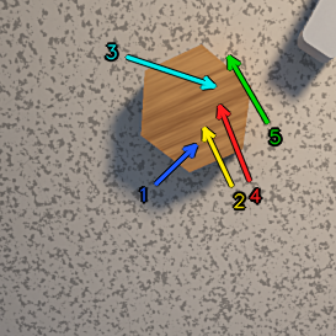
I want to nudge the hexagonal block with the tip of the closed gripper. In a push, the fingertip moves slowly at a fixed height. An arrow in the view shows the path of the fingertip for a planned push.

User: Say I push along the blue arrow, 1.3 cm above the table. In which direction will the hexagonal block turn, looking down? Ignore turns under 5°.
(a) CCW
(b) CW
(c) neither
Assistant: a
